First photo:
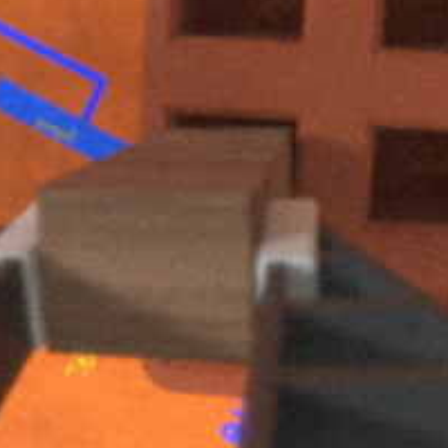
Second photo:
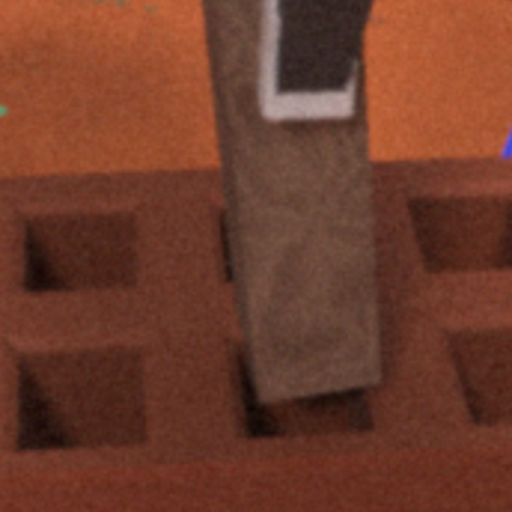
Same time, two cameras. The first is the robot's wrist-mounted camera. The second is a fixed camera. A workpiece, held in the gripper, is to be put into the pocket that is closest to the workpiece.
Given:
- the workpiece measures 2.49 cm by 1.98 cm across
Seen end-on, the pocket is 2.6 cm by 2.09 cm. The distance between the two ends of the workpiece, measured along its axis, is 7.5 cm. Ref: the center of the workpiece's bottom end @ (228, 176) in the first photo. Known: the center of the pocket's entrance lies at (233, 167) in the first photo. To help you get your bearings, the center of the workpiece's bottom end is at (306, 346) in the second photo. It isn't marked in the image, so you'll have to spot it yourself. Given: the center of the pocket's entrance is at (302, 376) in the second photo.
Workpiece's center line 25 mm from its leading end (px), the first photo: (210, 198)
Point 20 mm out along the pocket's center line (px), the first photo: (222, 191)
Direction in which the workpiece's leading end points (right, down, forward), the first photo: [0.02, -0.10, 0.99]
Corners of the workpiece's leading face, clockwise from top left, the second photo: (240, 312), (346, 294), (376, 383), (263, 402)
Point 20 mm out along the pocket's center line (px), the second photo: (305, 280)
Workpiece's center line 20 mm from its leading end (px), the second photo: (298, 250)
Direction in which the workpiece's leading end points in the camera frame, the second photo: [0.08, 0.80, 0.60]
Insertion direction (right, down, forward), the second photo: [-0.01, 0.82, 0.58]
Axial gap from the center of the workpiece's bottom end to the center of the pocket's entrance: 6 mm
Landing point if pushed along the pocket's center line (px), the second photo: (305, 376)
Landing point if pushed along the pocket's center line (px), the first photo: (232, 169)
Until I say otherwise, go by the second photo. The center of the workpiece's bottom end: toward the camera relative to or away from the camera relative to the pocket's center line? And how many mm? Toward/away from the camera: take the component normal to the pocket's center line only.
0 mm
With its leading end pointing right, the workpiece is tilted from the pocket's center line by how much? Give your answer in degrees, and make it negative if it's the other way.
5
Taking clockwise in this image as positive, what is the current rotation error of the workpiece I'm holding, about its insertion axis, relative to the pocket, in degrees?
-4°
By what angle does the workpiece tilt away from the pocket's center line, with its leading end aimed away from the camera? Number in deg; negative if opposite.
2
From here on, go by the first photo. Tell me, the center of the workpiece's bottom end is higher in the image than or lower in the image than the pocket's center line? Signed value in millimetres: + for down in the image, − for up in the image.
0
